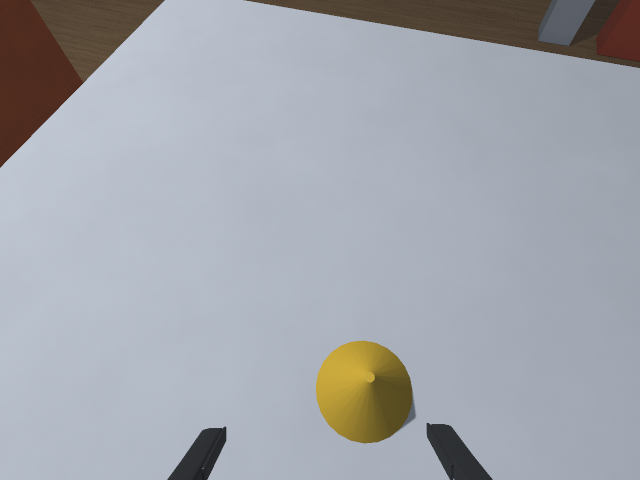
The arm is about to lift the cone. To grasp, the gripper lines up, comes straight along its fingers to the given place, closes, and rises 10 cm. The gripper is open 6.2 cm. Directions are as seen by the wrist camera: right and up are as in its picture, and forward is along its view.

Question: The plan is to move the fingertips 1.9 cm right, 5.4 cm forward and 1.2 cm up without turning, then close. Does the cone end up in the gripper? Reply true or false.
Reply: false

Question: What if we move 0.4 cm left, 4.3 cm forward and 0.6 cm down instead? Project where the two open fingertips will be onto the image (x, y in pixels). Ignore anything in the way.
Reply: [243, 396] and [389, 394]

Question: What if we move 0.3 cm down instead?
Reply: [226, 443] and [426, 439]

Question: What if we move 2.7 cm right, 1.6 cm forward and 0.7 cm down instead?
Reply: [314, 429] and [490, 425]
